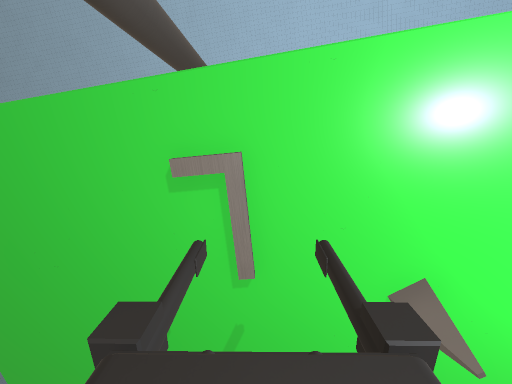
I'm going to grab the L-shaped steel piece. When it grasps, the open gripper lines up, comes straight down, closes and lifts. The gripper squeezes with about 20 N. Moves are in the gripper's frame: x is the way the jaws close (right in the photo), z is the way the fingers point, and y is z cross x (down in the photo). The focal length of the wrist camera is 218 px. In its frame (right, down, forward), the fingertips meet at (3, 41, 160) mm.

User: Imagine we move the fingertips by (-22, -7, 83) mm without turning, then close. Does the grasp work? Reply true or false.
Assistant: true

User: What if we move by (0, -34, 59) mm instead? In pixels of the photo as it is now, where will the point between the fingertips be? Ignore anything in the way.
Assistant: (260, 184)

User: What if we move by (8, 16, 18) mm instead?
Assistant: (270, 253)
